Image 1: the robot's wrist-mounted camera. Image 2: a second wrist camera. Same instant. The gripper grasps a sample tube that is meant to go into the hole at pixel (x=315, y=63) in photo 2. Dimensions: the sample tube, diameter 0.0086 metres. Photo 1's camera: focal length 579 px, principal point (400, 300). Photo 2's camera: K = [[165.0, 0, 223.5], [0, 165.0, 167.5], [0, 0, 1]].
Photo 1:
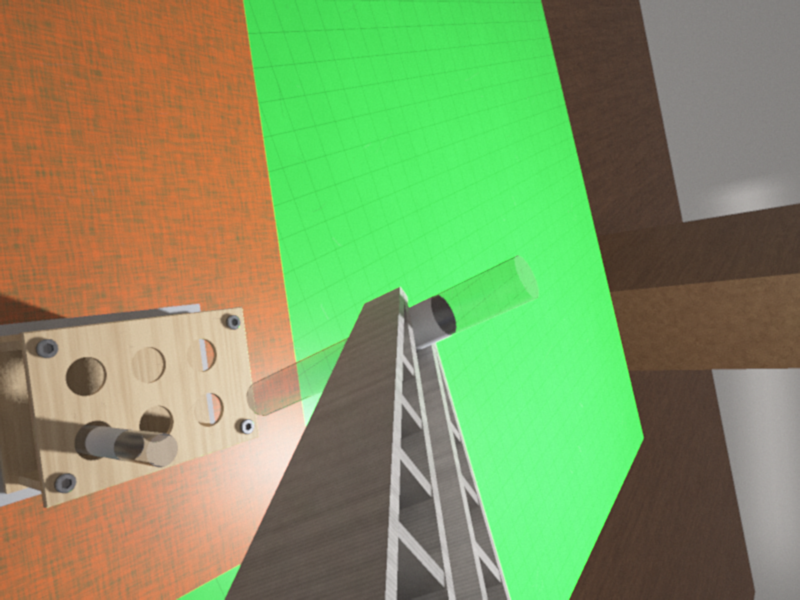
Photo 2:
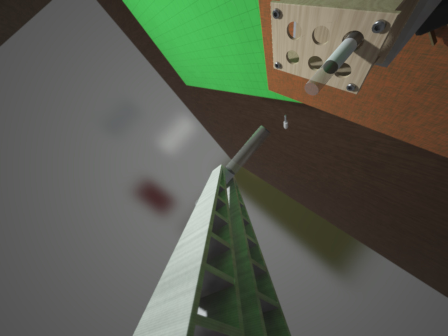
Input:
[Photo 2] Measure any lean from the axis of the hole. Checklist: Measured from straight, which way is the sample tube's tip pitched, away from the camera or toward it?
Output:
The tip is pitched 19.0° toward the camera.
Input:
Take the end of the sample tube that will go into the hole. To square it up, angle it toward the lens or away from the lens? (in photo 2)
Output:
Away from the lens
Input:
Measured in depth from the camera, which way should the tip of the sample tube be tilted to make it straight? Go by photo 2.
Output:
Away from the camera
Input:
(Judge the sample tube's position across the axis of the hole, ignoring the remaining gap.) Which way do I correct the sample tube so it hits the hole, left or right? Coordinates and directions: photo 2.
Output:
left
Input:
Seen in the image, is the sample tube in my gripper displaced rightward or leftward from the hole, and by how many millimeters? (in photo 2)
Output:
Rightward, 4.2 mm
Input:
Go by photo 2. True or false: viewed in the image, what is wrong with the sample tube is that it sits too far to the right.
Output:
True
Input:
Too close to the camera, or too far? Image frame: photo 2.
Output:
Too close.
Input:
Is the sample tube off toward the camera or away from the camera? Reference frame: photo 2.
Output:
toward the camera
